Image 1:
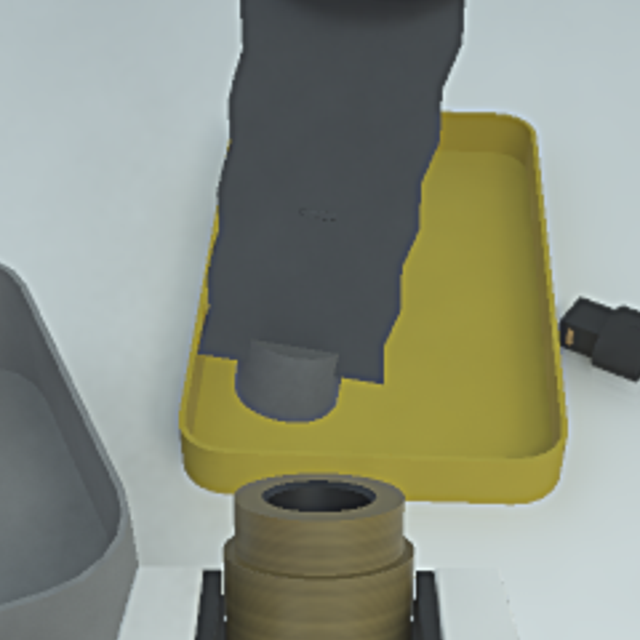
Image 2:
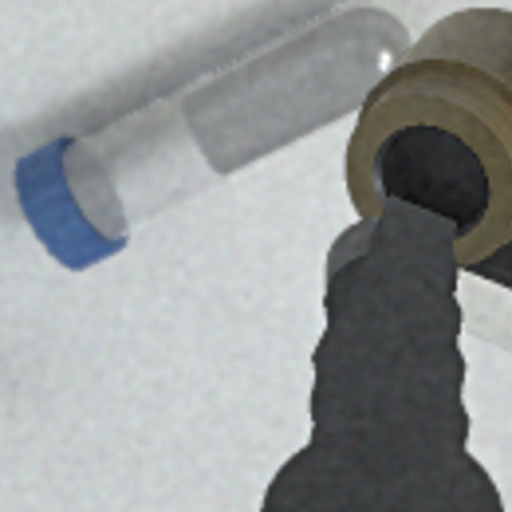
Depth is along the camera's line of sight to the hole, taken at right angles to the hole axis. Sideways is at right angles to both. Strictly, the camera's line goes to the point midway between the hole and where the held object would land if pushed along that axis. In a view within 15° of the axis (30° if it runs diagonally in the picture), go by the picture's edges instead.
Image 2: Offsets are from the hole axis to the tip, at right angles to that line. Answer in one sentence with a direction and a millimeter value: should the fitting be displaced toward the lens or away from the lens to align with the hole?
It should be displaced 4.1 mm toward the lens.

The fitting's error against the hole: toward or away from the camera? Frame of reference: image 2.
Away

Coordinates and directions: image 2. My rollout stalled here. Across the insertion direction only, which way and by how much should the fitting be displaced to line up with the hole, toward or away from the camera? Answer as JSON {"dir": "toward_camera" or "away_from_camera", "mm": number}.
{"dir": "toward_camera", "mm": 4.1}

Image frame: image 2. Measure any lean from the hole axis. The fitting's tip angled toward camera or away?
away

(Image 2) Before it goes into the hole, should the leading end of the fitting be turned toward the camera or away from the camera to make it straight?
toward

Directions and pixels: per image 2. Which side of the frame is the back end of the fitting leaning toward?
Right

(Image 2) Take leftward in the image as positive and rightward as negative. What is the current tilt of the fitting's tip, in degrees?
17.2°

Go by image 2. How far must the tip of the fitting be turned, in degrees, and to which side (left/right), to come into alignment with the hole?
17.2 degrees, right
